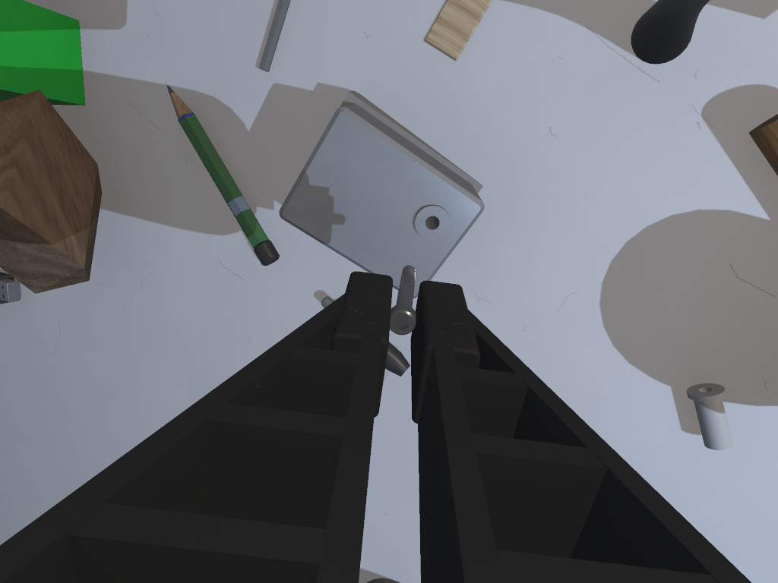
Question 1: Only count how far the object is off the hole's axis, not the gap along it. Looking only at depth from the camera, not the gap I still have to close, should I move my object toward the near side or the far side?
Toward the near side.

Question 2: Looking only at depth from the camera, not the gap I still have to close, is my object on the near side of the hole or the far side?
It's on the far side.

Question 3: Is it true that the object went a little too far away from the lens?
Yes

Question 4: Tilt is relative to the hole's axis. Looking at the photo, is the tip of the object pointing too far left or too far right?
It's pointing too far right.

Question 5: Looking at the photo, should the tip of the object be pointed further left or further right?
It should be pointed further left.

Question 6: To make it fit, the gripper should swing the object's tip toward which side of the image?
Left

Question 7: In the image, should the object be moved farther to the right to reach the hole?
Yes
